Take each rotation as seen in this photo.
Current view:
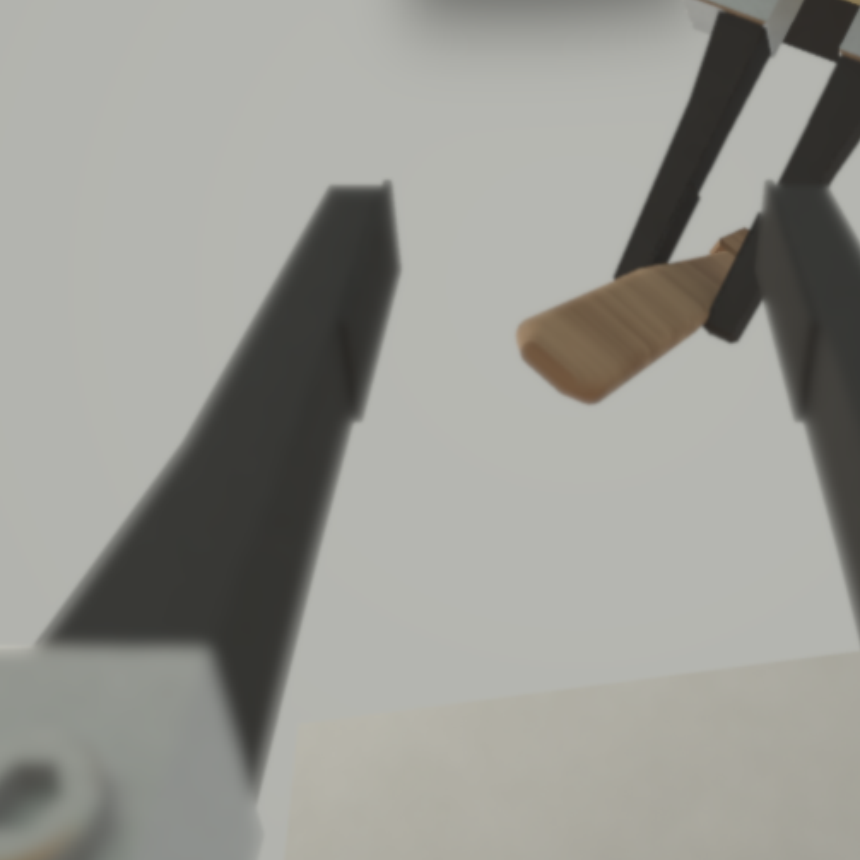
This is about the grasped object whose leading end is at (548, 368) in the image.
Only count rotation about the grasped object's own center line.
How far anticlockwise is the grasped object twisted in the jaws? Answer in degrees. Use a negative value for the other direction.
-16
